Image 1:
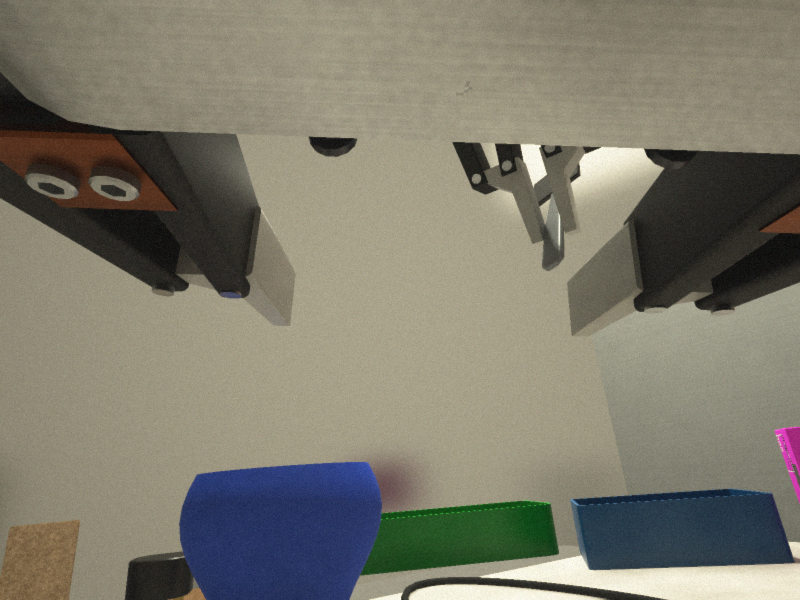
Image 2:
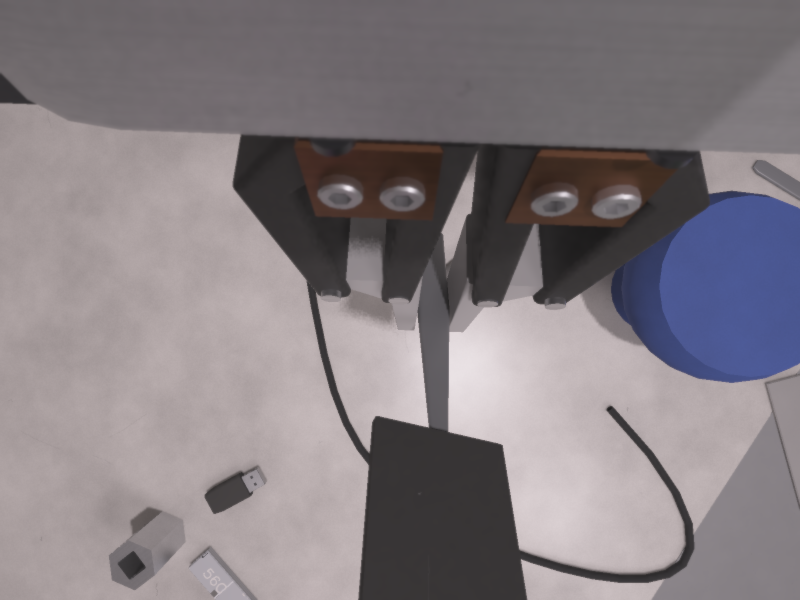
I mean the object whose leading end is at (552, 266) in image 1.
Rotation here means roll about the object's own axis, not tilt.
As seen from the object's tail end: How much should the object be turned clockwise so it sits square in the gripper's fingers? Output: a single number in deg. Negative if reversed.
-18

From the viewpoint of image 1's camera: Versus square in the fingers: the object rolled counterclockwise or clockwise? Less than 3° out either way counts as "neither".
counterclockwise

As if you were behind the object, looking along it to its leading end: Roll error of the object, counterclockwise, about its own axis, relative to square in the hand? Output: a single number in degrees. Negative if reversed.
-18
